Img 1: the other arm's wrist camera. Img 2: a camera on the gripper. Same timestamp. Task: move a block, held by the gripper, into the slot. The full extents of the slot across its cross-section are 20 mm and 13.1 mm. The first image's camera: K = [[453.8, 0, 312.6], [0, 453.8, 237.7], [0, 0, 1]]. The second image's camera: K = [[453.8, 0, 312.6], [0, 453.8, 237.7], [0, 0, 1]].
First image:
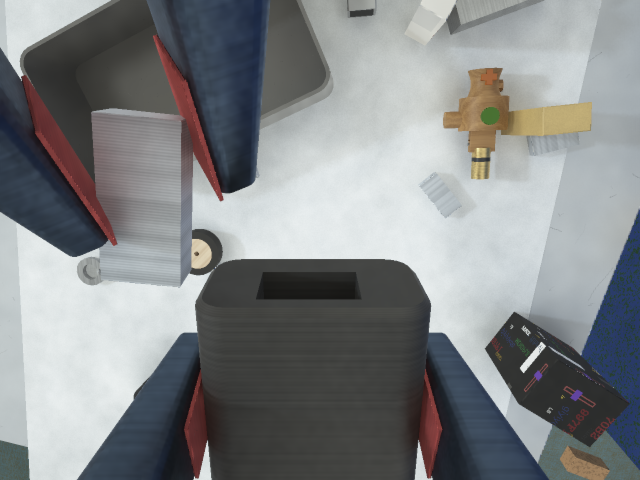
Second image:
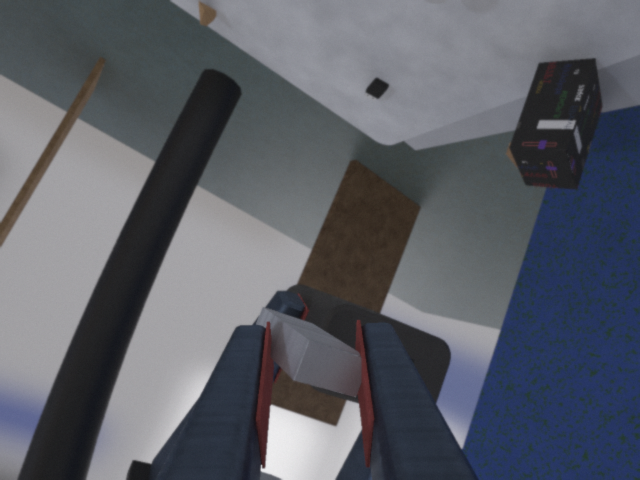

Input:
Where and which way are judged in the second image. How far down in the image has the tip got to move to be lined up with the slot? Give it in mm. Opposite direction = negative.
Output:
15
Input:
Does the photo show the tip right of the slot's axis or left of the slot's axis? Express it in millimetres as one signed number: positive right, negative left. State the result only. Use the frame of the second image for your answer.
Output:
-30
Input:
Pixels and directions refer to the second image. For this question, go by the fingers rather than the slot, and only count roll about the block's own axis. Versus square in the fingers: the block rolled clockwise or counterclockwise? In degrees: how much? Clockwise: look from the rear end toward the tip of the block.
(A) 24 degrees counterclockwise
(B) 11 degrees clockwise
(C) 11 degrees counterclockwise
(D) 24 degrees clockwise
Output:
D
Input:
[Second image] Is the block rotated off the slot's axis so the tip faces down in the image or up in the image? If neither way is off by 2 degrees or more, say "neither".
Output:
up
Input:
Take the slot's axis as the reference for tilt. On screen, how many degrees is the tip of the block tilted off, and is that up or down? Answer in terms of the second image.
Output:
3°, up
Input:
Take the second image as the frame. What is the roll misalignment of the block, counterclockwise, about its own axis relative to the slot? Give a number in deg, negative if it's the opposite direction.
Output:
0
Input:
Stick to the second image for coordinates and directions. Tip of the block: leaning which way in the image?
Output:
Left
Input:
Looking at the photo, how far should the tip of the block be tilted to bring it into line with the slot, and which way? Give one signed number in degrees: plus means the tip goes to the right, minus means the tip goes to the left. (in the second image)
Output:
5°
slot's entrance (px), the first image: [309, 284]
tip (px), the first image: [148, 275]
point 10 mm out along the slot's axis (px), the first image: [308, 238]
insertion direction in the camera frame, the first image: [0.00, 0.94, 0.33]
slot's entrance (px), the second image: [379, 371]
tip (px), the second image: [282, 329]
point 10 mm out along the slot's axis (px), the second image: [395, 382]
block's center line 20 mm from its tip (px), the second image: [310, 351]
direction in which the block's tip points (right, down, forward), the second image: [-0.39, -0.07, 0.92]
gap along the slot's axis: 1 mm
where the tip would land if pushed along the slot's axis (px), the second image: [281, 329]
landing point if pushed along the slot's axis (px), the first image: [148, 279]
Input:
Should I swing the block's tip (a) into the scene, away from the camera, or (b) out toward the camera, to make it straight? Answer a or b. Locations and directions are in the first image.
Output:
b
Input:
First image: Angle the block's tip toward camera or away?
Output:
toward
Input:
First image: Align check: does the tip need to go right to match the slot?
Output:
yes
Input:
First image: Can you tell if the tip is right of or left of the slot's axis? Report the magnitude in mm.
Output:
32 mm left
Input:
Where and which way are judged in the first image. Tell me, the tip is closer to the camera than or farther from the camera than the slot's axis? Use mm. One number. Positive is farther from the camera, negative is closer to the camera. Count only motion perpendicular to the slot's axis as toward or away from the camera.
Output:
9
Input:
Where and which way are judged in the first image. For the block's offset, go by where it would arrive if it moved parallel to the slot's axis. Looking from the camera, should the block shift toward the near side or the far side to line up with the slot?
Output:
Near side
